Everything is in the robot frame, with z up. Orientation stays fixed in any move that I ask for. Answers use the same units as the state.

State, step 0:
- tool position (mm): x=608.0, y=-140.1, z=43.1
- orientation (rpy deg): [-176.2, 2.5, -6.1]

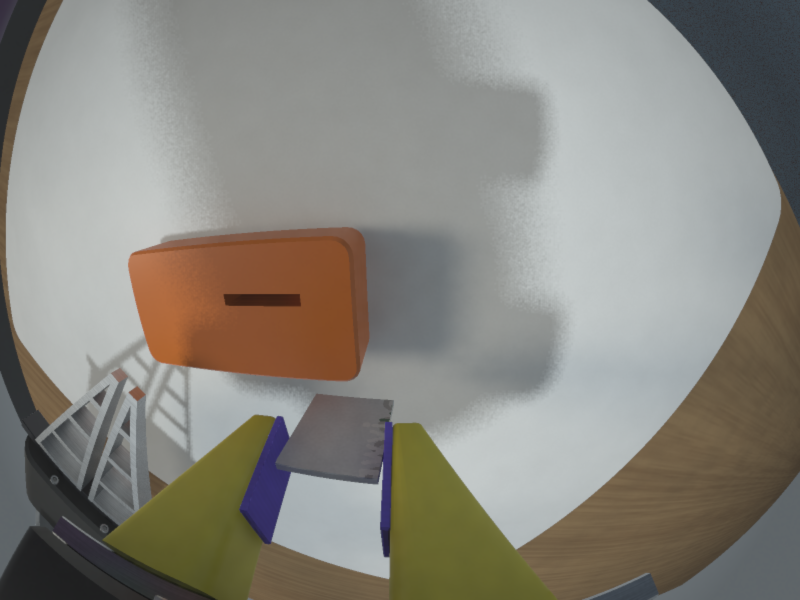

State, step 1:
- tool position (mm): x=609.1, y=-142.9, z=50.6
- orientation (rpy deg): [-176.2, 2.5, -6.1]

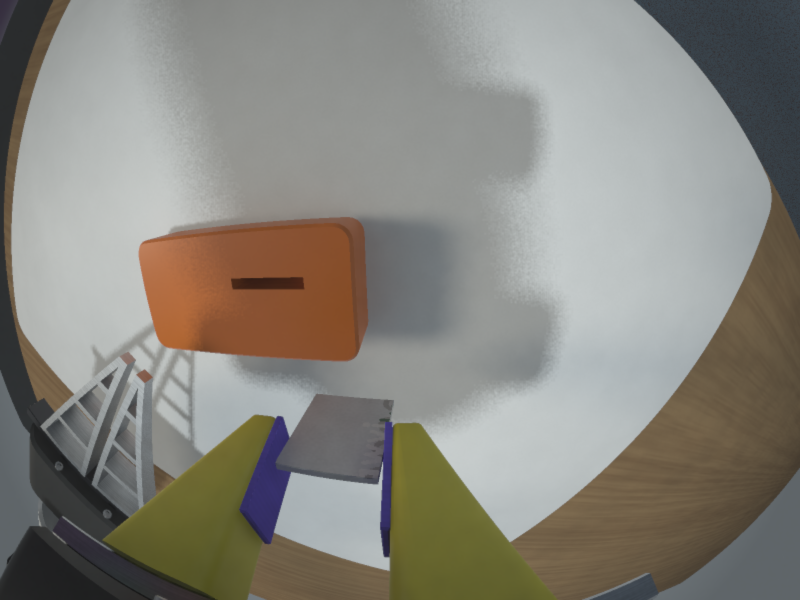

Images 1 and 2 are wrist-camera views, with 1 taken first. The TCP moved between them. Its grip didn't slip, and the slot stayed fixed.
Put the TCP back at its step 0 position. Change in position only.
x=-1.1, y=2.8, z=-7.5
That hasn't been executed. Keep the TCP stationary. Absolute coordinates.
x=609.1, y=-142.9, z=50.6
